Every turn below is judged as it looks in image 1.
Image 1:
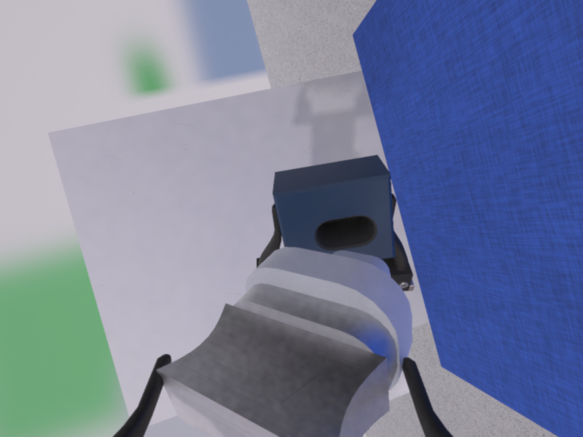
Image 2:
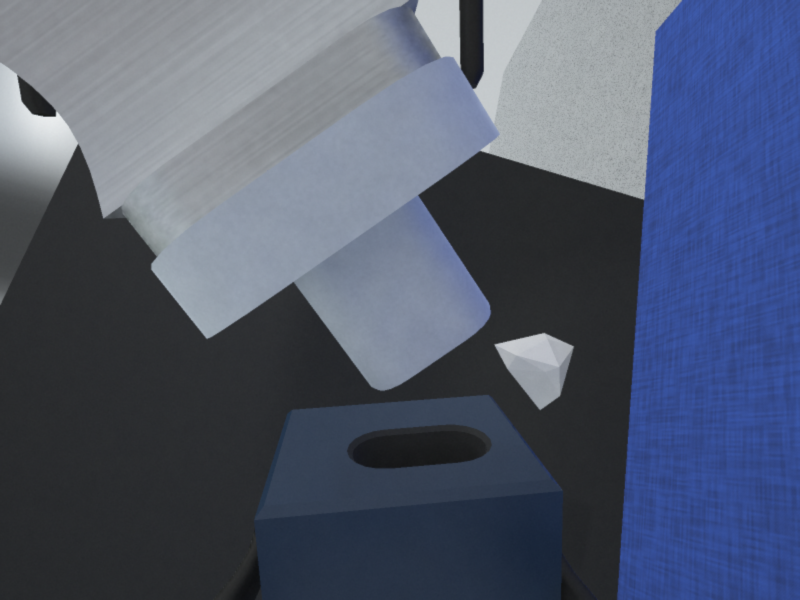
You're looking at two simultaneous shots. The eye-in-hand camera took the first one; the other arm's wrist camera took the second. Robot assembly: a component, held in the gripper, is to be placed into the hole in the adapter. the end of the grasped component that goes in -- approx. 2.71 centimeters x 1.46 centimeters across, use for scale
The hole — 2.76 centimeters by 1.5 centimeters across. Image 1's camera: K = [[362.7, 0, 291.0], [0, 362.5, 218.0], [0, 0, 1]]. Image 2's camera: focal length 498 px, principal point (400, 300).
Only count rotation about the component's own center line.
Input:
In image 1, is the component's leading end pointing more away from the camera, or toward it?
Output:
Away
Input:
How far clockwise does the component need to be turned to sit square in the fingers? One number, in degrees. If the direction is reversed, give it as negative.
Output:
+12
